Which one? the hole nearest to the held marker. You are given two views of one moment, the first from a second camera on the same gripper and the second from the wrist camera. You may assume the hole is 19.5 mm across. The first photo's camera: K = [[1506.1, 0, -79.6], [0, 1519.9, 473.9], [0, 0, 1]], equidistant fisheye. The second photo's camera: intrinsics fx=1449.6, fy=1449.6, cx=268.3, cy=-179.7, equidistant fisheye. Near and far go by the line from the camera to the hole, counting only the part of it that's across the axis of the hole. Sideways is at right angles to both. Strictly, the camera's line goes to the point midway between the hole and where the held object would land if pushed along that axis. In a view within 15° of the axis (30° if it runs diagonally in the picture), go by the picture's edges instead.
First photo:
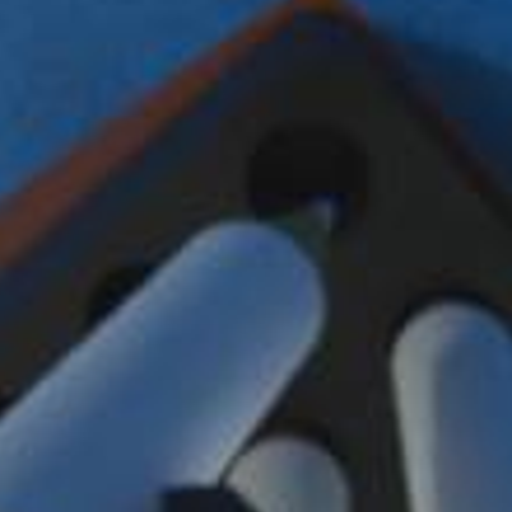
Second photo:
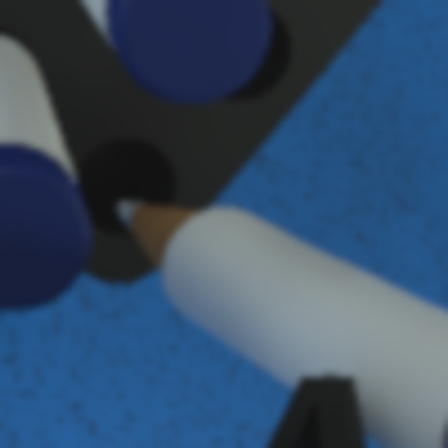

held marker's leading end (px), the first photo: (326, 209)
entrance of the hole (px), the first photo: (308, 182)
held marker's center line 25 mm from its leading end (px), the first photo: (278, 264)
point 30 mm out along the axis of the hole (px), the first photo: (312, 247)
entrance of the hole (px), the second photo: (125, 187)
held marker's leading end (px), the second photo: (122, 207)
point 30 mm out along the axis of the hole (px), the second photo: (149, 237)
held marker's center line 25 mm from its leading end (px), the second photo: (181, 243)
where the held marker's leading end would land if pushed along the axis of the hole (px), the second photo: (113, 188)
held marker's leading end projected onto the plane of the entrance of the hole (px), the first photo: (323, 184)
